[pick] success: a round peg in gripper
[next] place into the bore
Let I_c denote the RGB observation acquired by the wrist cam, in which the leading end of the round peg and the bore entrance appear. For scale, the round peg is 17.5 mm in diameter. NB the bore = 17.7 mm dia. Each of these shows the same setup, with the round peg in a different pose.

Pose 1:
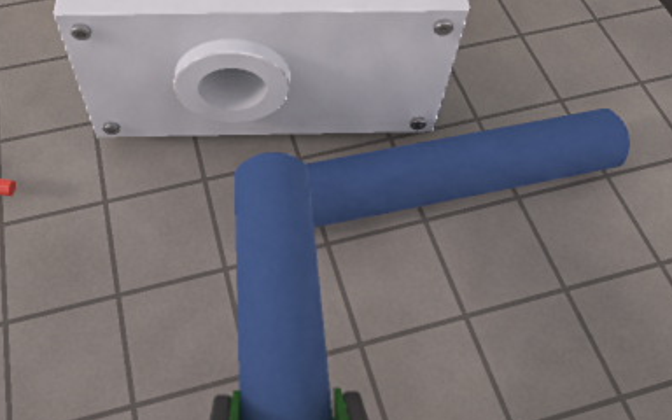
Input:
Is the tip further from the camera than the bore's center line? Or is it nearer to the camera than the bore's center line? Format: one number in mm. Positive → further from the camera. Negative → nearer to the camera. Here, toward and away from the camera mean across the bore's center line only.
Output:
-2.2
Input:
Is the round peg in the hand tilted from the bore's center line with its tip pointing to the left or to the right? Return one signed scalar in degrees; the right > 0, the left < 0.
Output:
-2
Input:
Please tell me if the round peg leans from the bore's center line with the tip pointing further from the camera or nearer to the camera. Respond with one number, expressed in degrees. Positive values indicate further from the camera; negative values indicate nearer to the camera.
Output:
2

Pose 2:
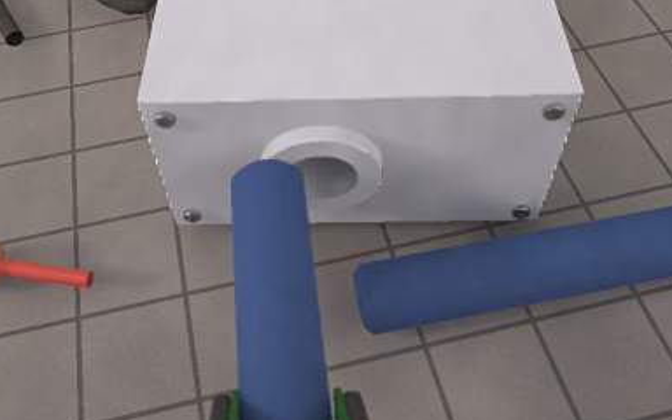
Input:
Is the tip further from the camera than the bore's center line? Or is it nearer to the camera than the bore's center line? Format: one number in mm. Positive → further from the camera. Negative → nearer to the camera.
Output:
-1.3
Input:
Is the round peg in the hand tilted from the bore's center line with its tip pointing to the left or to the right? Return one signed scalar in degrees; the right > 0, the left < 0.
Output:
-6
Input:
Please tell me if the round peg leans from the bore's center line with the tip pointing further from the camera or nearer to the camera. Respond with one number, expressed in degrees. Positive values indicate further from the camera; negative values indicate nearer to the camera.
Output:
1

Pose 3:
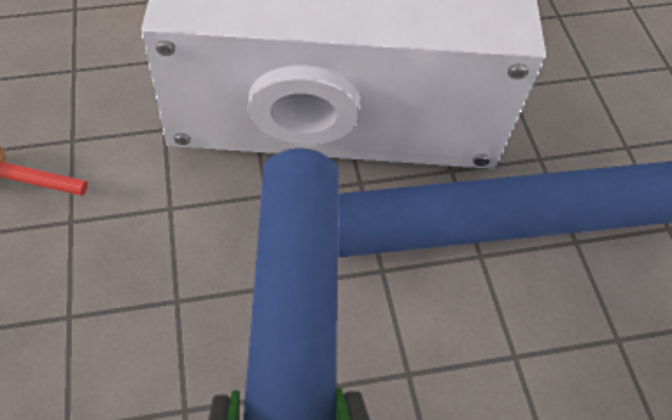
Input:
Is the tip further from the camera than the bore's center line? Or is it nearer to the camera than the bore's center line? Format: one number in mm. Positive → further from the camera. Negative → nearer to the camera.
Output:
-11.7
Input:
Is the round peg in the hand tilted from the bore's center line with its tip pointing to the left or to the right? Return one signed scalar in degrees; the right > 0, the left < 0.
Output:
-2
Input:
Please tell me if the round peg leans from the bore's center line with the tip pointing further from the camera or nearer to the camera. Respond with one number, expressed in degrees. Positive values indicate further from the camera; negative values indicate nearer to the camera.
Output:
0

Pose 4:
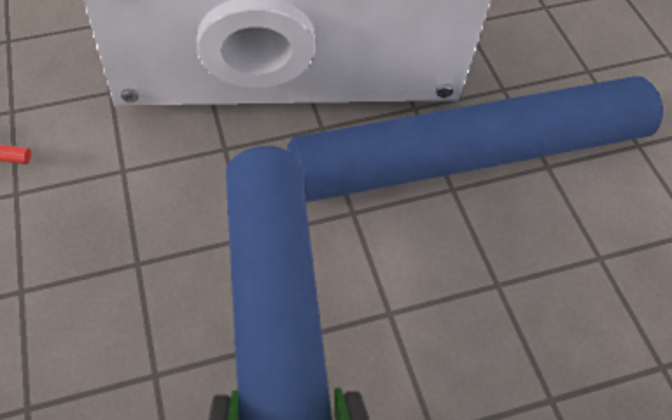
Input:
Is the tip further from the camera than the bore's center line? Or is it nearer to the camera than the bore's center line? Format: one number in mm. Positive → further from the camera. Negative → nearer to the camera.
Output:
5.3
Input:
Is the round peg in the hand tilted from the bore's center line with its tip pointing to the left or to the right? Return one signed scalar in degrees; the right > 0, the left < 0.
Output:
-4
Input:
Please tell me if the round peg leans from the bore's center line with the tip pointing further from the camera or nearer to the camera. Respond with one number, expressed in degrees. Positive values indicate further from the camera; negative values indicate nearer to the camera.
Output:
-2

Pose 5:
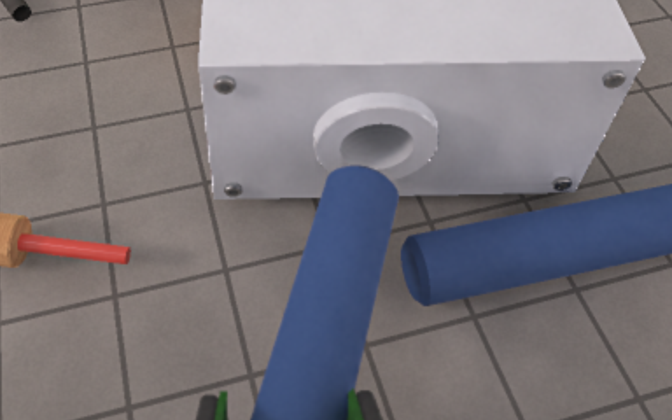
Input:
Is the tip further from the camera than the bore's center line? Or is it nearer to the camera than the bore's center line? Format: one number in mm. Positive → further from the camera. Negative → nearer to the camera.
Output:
5.1
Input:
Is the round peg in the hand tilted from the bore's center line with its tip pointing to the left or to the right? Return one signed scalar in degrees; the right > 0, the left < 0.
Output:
18
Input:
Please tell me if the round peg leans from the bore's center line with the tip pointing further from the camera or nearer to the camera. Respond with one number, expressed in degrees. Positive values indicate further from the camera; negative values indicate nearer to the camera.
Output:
4

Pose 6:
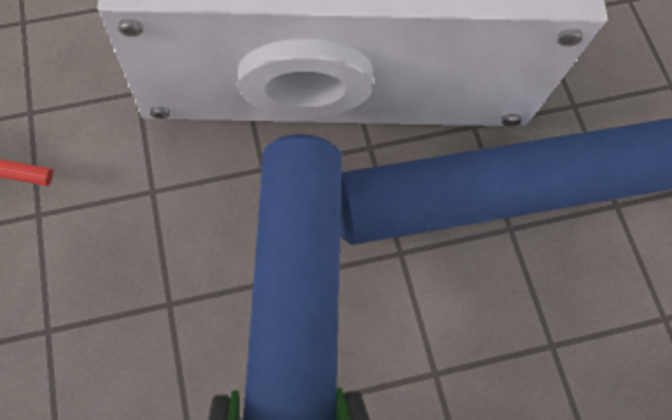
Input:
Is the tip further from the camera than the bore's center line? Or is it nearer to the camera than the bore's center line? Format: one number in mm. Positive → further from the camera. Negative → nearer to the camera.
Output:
7.6
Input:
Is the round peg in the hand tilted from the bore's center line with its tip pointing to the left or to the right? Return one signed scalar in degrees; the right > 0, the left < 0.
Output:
2
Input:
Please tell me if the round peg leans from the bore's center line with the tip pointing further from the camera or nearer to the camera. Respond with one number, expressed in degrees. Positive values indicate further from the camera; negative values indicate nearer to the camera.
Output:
2

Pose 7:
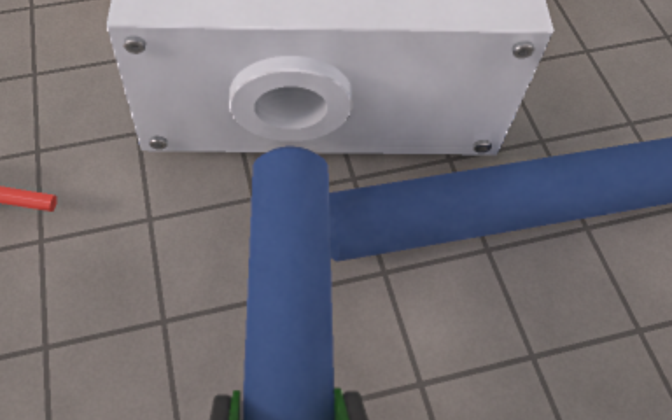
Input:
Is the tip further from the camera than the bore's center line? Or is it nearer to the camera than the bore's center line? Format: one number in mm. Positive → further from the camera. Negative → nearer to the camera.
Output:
1.7
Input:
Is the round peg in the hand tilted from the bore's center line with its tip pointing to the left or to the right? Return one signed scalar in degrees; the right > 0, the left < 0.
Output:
0
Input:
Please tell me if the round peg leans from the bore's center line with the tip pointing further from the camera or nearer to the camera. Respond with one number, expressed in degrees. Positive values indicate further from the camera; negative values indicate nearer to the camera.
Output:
0
